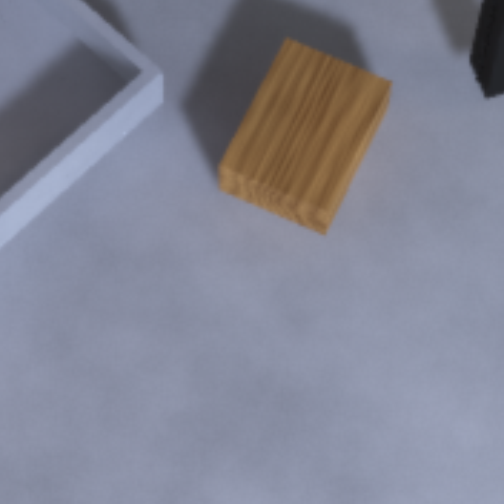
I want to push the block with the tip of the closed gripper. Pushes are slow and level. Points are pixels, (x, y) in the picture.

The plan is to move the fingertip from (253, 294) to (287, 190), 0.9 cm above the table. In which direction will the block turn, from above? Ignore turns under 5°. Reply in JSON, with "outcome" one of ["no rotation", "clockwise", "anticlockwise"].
{"outcome": "no rotation"}

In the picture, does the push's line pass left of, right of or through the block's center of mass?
Through it

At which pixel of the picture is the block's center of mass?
(305, 136)
